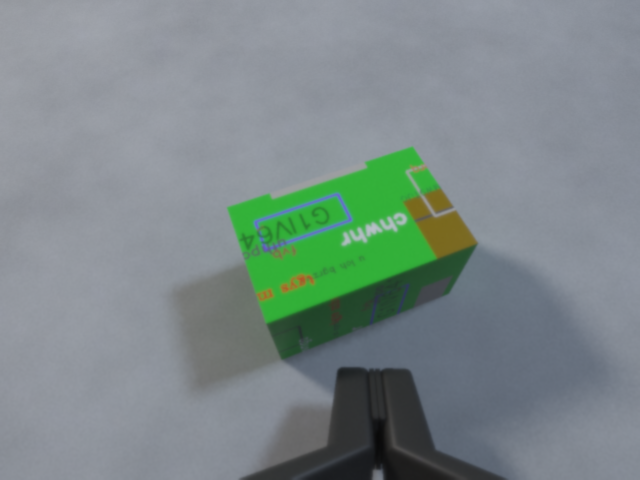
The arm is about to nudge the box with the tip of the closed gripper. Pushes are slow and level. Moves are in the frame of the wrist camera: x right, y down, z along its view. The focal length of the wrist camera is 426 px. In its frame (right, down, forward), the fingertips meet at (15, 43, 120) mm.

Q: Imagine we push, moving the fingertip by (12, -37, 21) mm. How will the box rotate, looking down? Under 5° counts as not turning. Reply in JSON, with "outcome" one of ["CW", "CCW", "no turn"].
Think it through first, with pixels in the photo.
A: The push goes from (372, 393) to (400, 259).
In the photo, it goes mostly up.
The center of mass is at (346, 254). Projected to the push's height, it's at (346, 261).
The push's line passes right of the center of mass.
Pushing up, right of the center of mass, turns it counterclockwise.
Answer: {"outcome": "CCW"}

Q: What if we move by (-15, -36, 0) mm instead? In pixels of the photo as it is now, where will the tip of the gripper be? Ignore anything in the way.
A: (319, 267)

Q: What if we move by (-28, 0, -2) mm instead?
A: (272, 396)
